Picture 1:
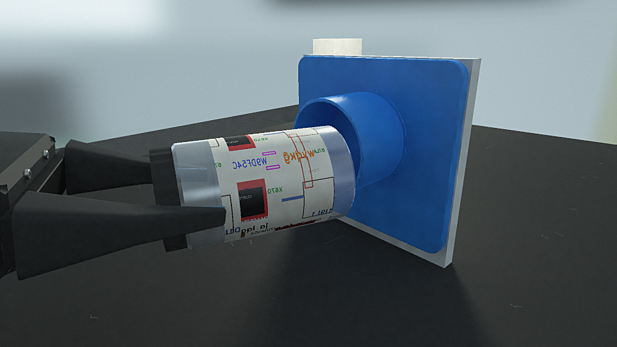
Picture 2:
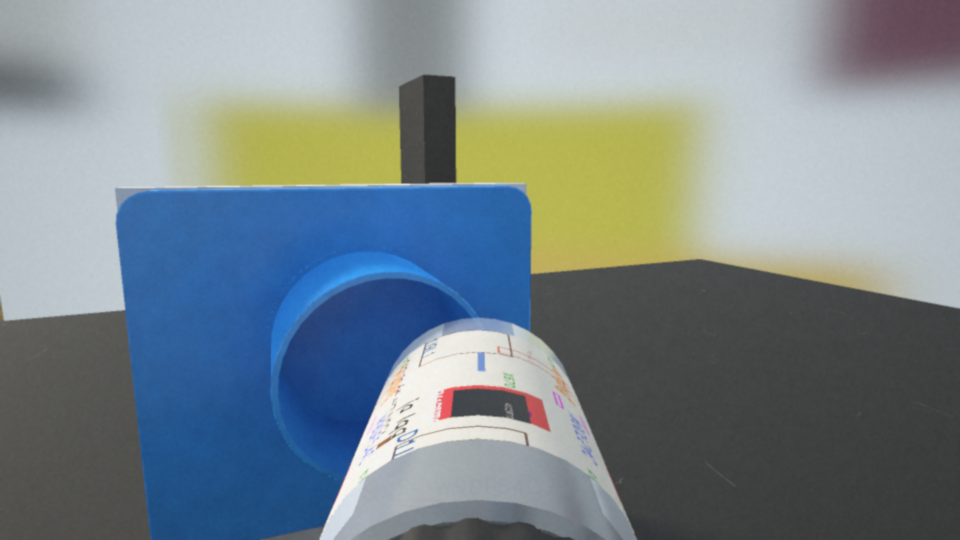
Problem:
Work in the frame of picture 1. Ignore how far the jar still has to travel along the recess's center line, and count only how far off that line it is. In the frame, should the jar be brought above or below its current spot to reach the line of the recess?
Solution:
Above
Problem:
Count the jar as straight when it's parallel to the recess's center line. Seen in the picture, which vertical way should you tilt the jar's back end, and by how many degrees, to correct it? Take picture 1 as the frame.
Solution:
Down, 7.9°
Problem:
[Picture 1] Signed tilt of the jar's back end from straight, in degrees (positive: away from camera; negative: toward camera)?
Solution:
+18.5°
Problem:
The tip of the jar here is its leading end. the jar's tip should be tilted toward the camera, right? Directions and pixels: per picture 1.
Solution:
no
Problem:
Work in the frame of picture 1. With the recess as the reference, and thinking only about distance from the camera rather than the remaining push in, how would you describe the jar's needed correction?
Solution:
Further from the camera
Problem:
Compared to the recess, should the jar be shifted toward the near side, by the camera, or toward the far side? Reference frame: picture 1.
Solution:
Toward the far side, 21.9 mm.
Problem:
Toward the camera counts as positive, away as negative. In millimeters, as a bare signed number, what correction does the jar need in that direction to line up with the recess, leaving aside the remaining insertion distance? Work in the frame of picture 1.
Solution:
-21.9
